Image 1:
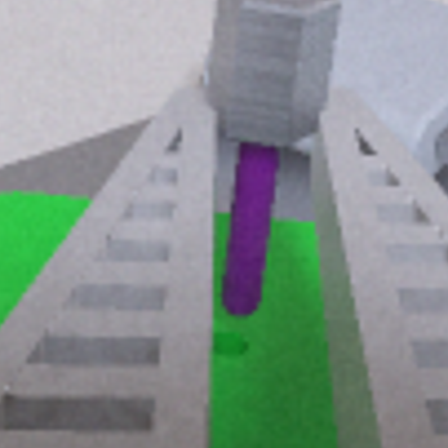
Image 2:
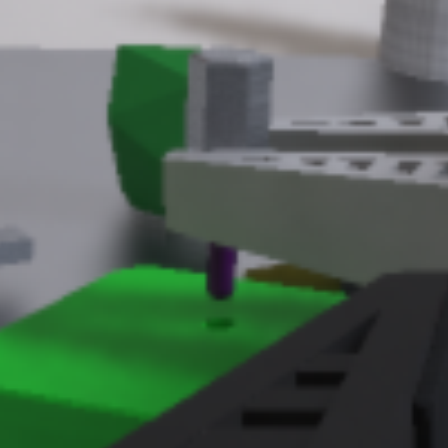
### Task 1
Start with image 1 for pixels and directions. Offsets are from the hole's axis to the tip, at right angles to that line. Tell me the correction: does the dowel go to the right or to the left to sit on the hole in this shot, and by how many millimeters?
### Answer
To the left, 1 millimeter
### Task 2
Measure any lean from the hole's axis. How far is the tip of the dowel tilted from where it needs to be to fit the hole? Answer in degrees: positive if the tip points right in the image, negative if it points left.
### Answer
-2.3°
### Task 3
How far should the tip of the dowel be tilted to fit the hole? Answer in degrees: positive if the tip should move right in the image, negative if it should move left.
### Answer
+2.3°
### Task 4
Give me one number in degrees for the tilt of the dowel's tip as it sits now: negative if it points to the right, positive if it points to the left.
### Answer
+2.3°
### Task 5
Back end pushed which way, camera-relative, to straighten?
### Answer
Away from the camera.
